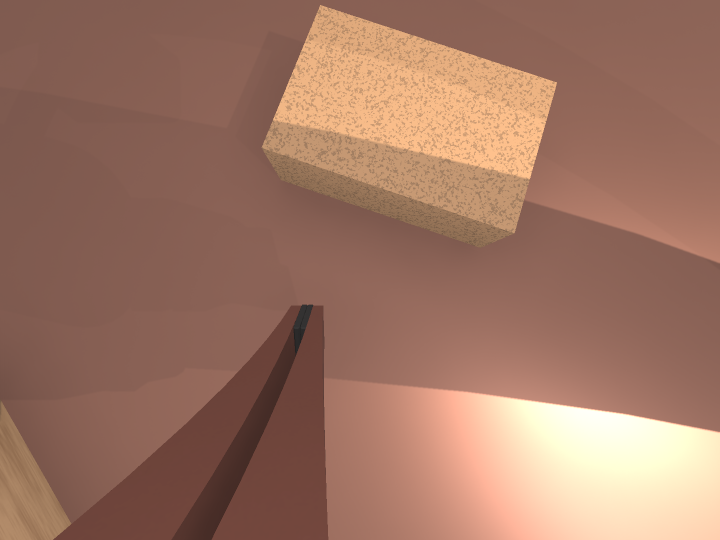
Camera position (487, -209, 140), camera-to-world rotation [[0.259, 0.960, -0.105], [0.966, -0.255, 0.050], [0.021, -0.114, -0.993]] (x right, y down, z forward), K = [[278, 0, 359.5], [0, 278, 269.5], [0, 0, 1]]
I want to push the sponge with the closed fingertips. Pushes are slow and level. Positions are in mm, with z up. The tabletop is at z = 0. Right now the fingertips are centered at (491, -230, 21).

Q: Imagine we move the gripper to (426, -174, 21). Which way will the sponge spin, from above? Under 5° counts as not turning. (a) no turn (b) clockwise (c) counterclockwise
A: a

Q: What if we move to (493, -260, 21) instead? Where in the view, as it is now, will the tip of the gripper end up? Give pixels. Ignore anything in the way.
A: (238, 348)

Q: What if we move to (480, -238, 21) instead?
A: (282, 302)
